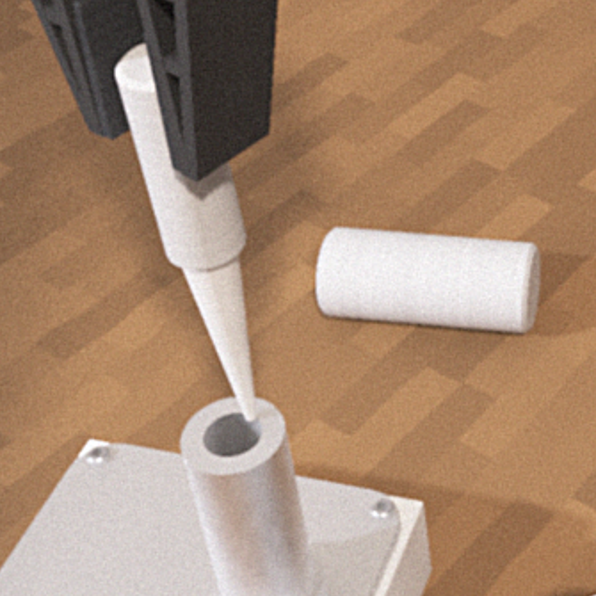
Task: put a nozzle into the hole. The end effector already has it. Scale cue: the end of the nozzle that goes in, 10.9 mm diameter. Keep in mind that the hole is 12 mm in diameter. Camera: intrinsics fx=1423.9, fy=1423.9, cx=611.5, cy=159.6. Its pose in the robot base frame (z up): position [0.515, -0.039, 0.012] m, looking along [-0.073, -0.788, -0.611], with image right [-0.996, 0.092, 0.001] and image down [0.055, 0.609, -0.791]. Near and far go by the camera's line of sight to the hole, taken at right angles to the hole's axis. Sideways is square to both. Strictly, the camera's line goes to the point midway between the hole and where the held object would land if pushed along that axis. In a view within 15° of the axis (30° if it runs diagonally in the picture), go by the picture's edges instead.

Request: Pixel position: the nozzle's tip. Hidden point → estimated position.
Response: (251, 416)
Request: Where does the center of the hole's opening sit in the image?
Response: (232, 434)
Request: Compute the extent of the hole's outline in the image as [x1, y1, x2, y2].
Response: [202, 412, 262, 457]
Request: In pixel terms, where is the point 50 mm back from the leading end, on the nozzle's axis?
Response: (205, 239)
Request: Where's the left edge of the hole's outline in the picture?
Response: (203, 442)
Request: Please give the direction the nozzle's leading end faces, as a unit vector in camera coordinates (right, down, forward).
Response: [0.01, 0.77, 0.64]
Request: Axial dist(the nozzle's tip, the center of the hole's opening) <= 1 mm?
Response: yes
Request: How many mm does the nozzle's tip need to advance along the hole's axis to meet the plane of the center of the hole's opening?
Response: 0 mm
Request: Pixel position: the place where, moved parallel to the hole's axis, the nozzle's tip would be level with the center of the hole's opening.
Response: (251, 417)
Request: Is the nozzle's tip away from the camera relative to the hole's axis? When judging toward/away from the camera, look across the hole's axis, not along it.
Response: yes
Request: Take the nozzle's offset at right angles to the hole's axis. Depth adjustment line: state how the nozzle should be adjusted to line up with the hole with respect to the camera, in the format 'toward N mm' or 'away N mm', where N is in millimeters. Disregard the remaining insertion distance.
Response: toward 3 mm
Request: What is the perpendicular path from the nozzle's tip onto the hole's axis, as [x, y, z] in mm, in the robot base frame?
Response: [3.2, 4.3, 0.0]
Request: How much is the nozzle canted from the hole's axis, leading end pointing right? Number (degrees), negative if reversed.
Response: 1.1
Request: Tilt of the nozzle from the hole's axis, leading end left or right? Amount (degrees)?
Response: right, 1.1°
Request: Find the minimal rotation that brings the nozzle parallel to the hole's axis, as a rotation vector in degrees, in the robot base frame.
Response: [2, -1, 0]
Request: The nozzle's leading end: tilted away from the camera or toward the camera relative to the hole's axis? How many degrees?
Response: away, 1.8°
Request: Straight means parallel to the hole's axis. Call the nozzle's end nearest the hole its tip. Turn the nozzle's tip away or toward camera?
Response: toward
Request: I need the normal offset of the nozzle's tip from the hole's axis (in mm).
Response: 5 mm
